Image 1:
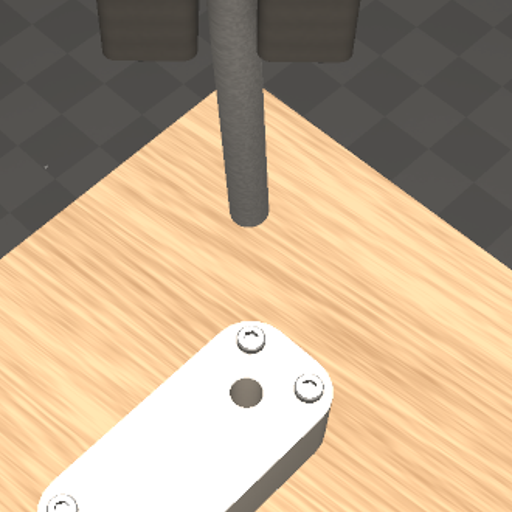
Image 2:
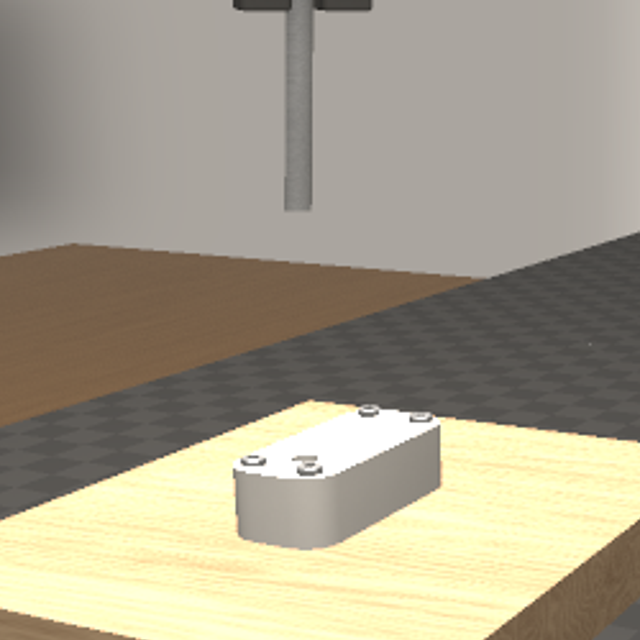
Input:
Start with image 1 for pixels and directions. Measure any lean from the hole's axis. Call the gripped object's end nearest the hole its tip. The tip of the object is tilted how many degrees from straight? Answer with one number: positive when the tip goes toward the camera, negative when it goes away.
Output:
-4°
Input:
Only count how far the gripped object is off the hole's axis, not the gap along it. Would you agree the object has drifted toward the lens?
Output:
No
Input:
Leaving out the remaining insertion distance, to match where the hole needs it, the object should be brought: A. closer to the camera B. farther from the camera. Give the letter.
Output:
A
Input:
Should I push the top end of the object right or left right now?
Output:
Right
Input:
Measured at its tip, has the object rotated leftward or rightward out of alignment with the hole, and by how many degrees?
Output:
Rightward, 4°
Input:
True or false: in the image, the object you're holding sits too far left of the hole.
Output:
True
